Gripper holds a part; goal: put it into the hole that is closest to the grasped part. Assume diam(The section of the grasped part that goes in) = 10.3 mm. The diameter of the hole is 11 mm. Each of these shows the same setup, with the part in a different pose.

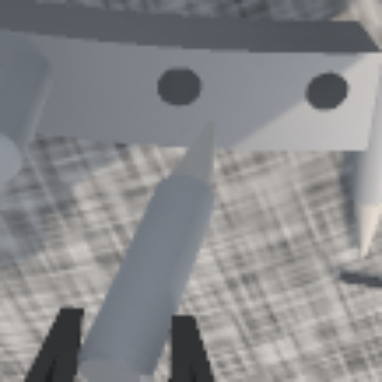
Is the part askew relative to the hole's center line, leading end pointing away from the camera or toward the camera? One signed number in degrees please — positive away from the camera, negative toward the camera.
-13
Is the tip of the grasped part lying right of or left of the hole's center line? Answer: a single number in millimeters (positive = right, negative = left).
6.9
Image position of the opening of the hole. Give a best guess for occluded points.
(179, 87)
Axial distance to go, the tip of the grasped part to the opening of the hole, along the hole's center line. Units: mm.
21.9 mm

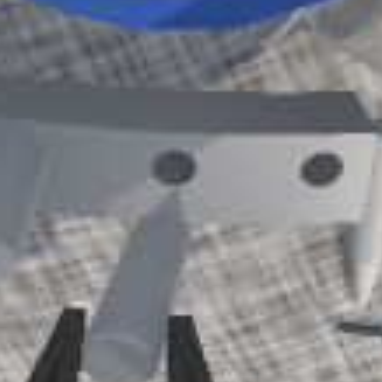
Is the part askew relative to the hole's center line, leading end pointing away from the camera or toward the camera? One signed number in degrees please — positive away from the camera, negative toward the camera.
7
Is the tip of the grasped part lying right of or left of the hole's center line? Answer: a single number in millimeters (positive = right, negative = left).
0.4
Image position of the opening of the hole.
(174, 168)
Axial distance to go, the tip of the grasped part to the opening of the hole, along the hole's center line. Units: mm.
14.7 mm

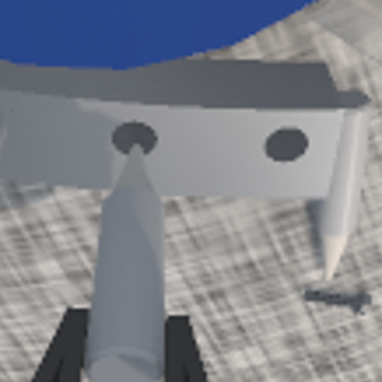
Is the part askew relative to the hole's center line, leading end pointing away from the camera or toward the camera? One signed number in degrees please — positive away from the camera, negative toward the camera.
1
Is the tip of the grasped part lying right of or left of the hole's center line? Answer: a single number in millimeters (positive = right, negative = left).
0.6
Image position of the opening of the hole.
(134, 139)
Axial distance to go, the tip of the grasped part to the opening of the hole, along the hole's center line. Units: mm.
11.6 mm

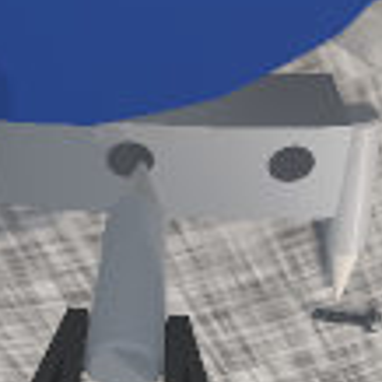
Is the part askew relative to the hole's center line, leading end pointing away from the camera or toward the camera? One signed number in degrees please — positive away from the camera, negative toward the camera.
6
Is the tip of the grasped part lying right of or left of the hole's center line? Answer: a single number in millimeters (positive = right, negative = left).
2.8
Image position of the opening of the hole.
(130, 160)
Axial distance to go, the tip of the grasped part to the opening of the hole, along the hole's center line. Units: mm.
0.3 mm

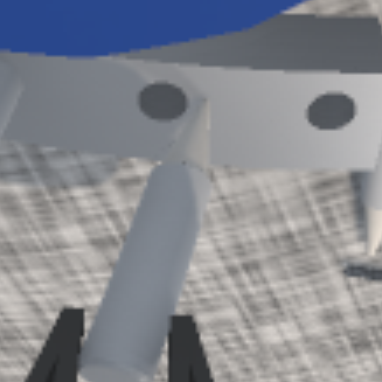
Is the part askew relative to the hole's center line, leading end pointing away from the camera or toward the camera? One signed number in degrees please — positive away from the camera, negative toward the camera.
-11
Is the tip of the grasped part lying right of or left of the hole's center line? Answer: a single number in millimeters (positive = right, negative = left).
9.4
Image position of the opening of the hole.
(162, 102)
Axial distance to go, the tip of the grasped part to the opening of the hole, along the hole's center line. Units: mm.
0.4 mm

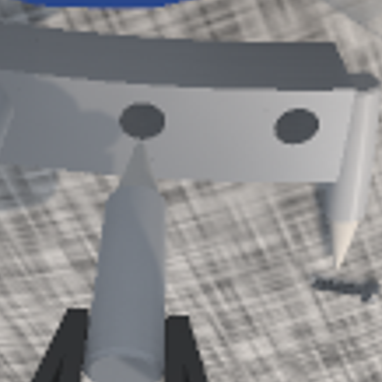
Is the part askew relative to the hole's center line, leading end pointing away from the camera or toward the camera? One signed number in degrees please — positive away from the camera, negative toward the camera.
0
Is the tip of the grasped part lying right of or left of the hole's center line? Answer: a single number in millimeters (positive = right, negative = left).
0.0
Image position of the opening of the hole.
(142, 121)
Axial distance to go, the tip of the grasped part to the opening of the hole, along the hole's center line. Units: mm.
10.7 mm
